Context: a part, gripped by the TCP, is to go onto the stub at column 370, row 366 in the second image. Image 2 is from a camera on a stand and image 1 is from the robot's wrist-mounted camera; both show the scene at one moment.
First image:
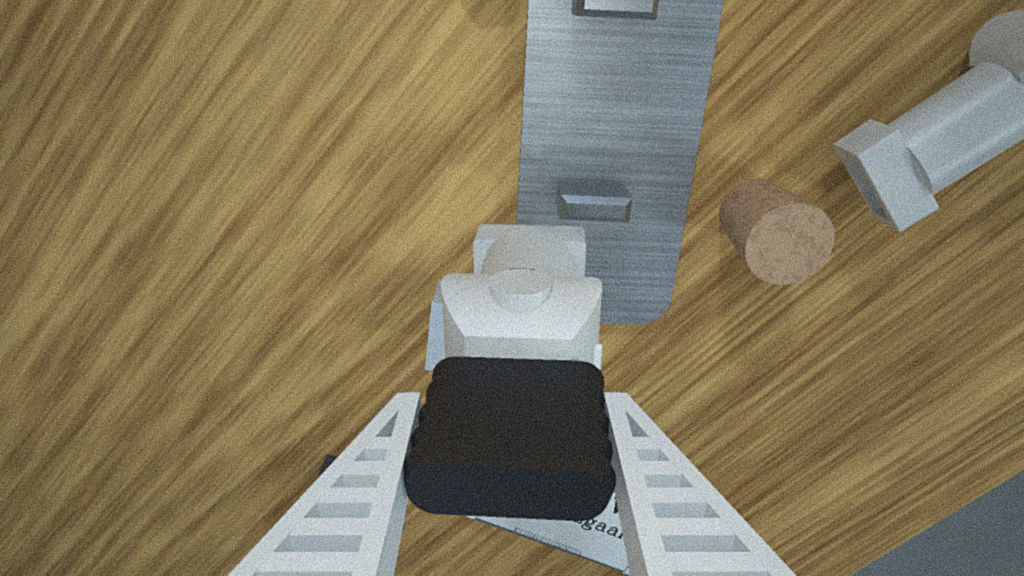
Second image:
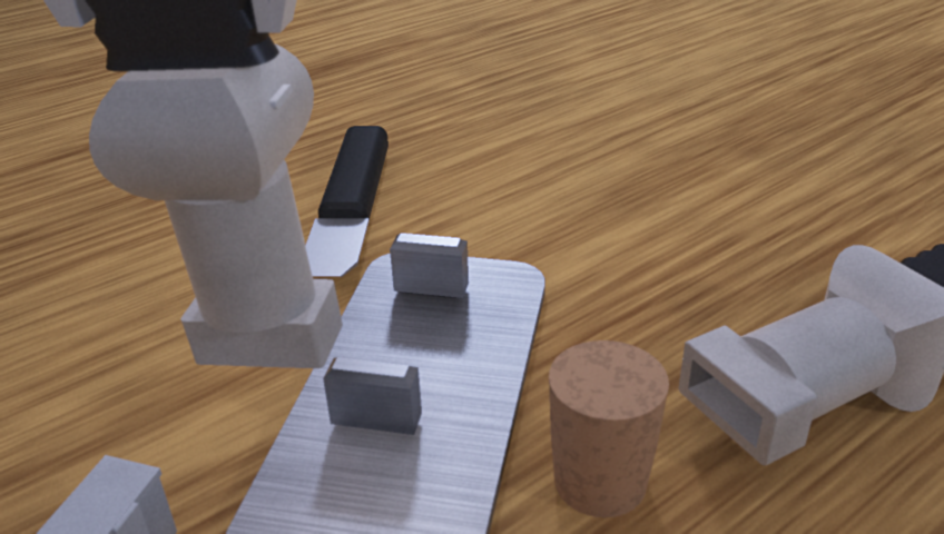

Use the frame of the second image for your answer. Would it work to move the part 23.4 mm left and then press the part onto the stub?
Not yet. That move goes the wrong way. Swing the part's rear end 3 deg right, pivoting on its leading end. Twist it 3 deg clockwise, as seen from its rear end. Move the part 23.4 mm right. Then slide it straight on.

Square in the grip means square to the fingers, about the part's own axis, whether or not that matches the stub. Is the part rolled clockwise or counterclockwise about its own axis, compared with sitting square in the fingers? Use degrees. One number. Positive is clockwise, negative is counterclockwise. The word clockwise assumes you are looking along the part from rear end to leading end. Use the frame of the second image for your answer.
0
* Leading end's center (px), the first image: (530, 251)
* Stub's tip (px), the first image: (596, 210)
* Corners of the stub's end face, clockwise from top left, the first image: (567, 202), (626, 205), (624, 218), (566, 216)
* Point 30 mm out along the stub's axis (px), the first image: (609, 245)
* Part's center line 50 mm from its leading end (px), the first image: (522, 329)
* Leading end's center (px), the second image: (270, 344)
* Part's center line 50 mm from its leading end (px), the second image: (220, 160)
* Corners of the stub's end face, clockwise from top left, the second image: (337, 357), (408, 365), (404, 376), (331, 368)
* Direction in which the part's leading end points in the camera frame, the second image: [0.09, 0.83, 0.55]
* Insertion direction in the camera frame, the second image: [0.03, 0.83, 0.56]
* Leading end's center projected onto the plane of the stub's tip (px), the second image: (278, 383)
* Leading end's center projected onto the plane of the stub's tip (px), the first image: (529, 237)

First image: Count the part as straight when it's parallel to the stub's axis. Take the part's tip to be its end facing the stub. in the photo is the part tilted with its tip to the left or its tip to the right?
right
